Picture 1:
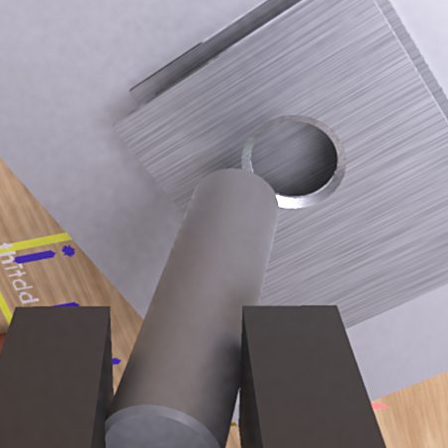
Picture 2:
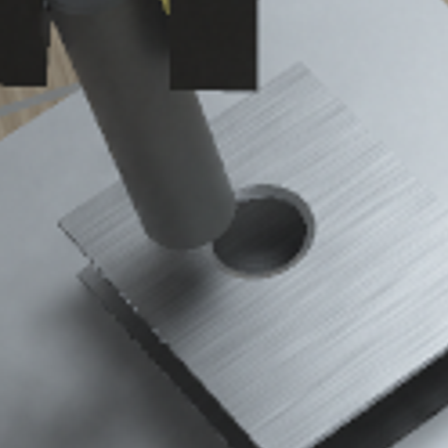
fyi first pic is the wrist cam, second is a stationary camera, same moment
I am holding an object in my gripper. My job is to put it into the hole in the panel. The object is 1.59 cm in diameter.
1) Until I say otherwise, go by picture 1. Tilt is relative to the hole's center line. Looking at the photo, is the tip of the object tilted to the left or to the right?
To the right.
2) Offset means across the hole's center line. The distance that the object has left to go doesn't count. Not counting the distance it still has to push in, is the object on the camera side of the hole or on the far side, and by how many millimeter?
On the far side, 4.0 mm.
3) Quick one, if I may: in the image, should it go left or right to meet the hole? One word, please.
right
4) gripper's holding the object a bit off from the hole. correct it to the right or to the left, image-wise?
to the right
